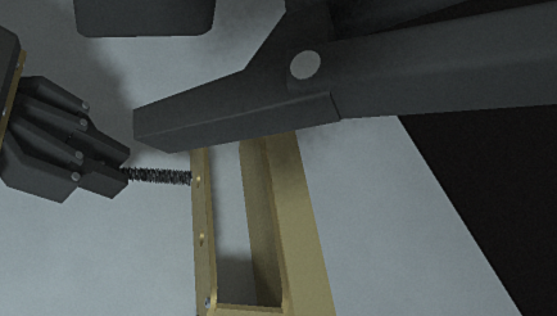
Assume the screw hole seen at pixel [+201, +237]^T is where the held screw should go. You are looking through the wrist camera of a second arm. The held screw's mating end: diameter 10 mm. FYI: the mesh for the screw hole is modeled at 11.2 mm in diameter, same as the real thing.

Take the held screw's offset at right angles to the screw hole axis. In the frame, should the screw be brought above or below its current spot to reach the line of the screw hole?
Below

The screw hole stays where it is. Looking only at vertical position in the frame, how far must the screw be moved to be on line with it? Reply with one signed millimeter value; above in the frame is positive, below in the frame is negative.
-35.6 mm

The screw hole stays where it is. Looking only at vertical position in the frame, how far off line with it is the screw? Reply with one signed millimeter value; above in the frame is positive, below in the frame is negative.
+35.6 mm
